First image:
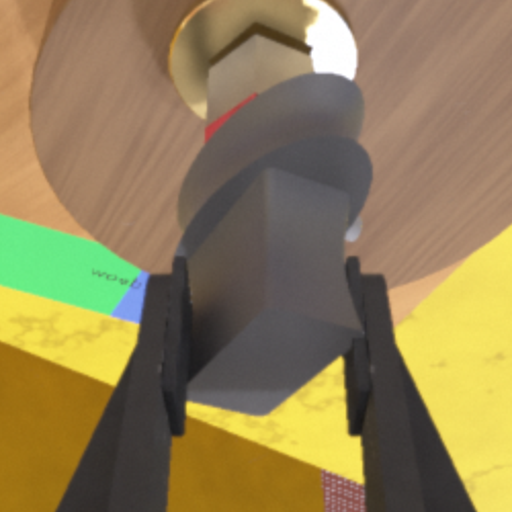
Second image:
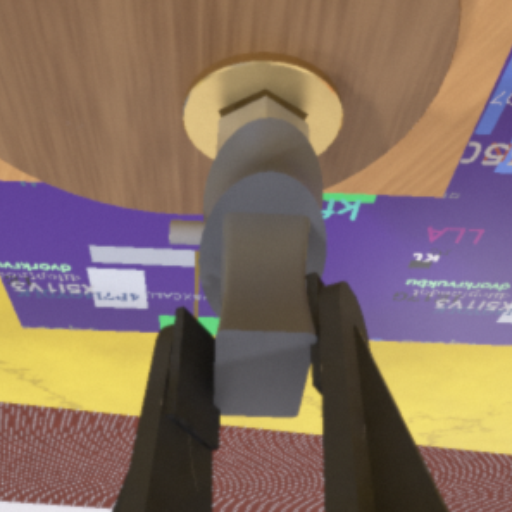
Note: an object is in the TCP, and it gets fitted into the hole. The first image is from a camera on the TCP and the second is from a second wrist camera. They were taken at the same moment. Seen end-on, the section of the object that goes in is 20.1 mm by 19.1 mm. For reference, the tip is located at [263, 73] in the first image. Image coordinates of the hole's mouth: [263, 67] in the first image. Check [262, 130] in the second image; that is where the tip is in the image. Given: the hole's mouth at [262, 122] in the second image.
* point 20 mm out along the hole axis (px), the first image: [267, 136]
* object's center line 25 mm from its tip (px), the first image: [264, 173]
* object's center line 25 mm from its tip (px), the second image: [262, 214]
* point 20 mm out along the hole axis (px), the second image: [262, 192]
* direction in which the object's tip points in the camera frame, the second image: [0.01, -0.74, 0.67]
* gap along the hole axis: 2.3 mm
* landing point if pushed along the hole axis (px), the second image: [262, 122]
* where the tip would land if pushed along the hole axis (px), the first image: [263, 66]

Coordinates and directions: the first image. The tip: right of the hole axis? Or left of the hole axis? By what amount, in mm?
0.1 mm left

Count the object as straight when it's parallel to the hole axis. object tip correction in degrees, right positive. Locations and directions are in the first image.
-2

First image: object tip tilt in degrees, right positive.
2

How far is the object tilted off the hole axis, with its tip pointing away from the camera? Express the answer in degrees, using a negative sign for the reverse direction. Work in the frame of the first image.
-5

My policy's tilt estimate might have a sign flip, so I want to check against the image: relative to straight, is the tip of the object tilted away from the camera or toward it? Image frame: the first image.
The tip is tilted toward the camera.

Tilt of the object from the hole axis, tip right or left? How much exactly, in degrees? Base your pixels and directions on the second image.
0 deg

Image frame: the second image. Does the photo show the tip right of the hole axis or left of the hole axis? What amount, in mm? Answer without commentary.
0.1 mm right
